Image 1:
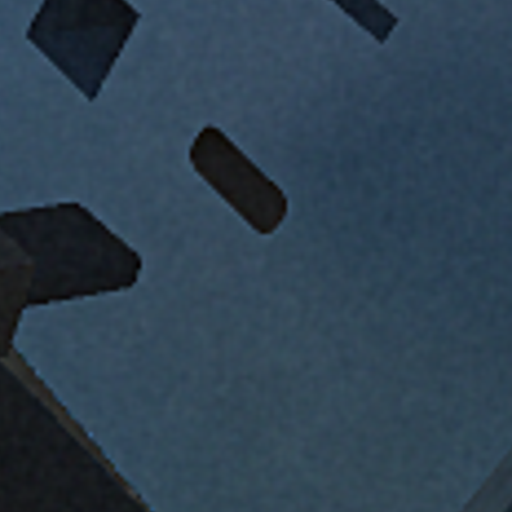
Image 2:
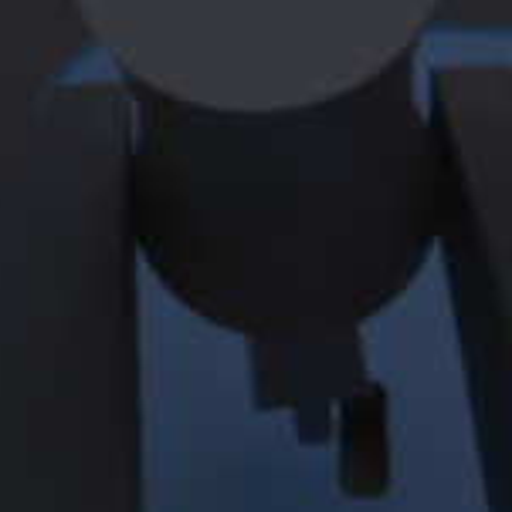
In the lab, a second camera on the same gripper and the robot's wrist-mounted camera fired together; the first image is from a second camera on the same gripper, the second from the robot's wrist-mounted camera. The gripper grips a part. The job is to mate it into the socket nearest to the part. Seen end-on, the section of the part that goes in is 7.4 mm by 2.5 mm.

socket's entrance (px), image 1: (237, 179)
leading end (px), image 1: (103, 243)
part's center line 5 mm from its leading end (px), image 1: (43, 254)
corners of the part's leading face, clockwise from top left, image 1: (73, 197), (146, 260), (135, 291), (63, 228)
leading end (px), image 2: (308, 392)
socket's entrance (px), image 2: (363, 438)
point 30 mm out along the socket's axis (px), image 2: (386, 292)
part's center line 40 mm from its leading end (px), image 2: (275, 108)
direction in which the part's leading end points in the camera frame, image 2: [0.11, 0.56, 0.82]
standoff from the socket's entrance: 10.2 mm
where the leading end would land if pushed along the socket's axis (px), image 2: (305, 436)
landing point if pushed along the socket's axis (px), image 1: (209, 224)

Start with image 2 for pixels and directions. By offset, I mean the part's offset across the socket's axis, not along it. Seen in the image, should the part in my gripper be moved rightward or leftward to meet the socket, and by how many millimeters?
Rightward, 4.1 mm

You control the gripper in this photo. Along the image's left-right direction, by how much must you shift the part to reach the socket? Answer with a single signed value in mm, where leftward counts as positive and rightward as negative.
-4.1 mm

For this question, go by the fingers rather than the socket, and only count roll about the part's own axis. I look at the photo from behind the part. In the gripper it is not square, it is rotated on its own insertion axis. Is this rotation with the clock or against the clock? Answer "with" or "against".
against

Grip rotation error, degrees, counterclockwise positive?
+4.5°

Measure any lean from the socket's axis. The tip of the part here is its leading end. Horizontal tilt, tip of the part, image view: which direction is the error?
Right

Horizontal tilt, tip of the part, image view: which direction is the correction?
Left

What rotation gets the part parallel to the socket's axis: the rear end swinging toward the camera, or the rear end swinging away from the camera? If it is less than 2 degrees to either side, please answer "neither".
toward

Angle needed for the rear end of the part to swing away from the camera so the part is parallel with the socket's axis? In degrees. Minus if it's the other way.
-3.2

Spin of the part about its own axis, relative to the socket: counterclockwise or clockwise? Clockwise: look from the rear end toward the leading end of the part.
counterclockwise

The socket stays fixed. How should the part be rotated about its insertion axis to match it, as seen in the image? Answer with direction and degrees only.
clockwise 9.7 degrees

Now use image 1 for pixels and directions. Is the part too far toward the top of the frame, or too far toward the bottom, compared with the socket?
Too far toward the bottom

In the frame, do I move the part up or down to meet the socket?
up
